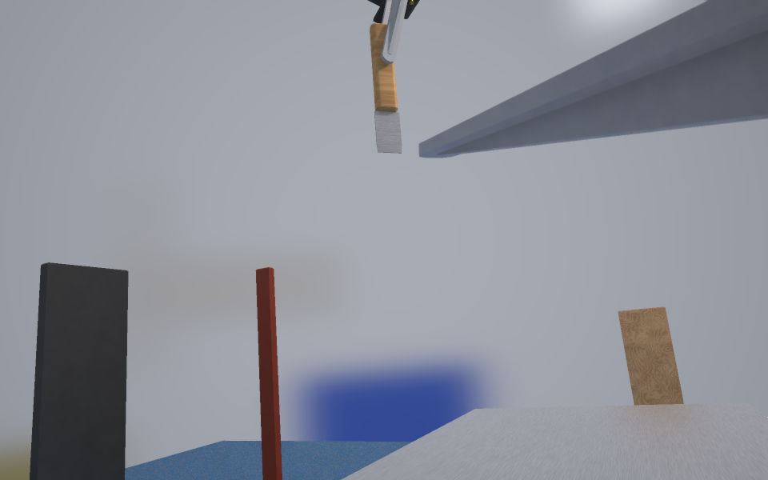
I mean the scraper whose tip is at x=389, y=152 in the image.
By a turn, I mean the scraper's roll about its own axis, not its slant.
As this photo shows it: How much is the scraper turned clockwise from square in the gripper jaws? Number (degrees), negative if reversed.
-10.0
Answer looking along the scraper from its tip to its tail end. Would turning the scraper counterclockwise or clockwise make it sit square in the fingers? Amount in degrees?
clockwise, 10.0°
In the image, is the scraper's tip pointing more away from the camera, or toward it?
toward
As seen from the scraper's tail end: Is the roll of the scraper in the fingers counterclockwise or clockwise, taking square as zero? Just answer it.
clockwise
